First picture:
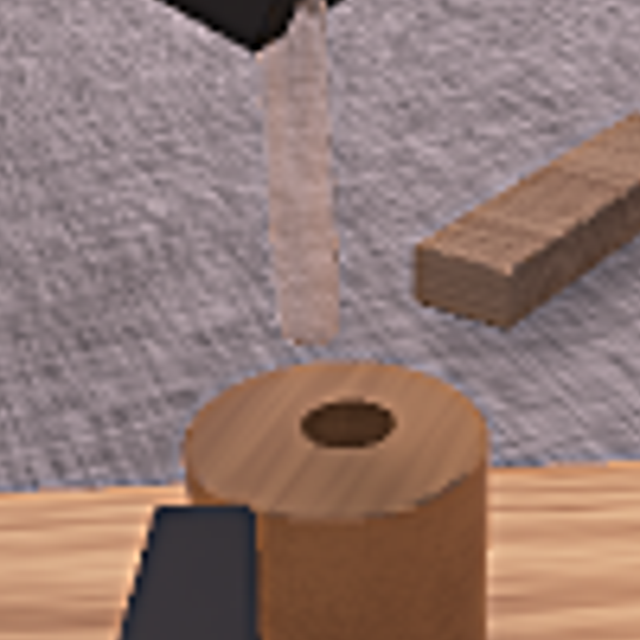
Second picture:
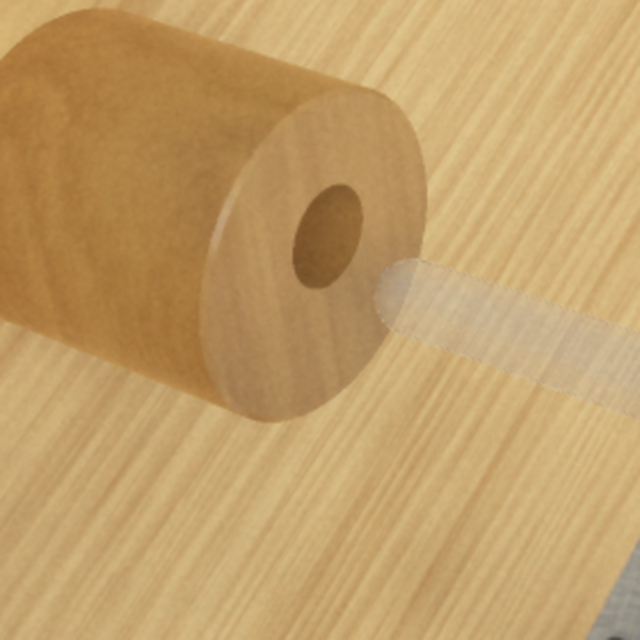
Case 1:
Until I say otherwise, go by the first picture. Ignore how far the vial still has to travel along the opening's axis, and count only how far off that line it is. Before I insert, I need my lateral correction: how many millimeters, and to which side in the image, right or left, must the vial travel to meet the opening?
4.3 mm, right
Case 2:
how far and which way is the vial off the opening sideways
4.3 mm left
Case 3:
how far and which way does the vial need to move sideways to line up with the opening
4.3 mm right
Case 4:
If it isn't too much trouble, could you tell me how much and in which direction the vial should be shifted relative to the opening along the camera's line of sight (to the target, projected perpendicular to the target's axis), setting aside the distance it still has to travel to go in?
2.1 mm toward the camera
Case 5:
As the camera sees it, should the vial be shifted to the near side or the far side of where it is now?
the near side
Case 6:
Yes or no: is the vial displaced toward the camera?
No
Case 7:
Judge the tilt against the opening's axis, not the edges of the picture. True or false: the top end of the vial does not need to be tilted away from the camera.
True
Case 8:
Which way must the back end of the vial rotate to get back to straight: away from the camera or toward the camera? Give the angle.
Toward the camera, 3°
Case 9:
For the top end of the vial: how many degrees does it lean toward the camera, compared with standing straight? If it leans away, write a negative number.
-3°
